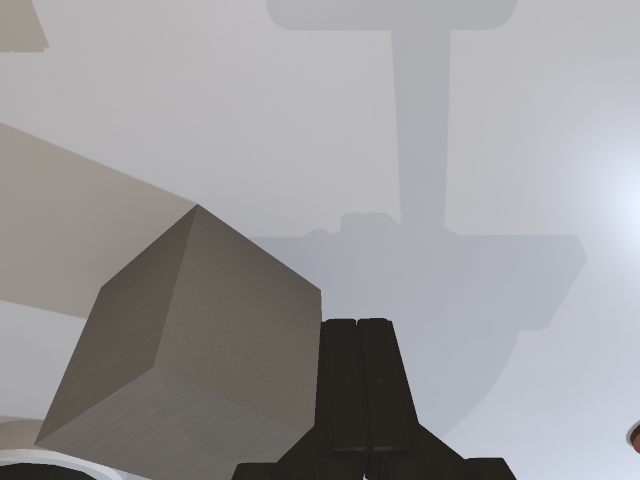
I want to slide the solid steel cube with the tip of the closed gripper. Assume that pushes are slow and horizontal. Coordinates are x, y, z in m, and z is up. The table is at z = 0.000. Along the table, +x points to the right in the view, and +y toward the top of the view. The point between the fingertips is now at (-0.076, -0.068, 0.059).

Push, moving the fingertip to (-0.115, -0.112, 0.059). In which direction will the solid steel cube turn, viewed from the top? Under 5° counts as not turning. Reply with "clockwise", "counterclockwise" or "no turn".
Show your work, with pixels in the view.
The push goes from (354, 337) to (225, 419).
In the view, it goes mostly left.
The center of mass is at (199, 355). Projected to the push's height, it's at (186, 425).
The push's line passes below the center of mass.
Pushing left, below the center of mass, turns it clockwise.
Answer: clockwise
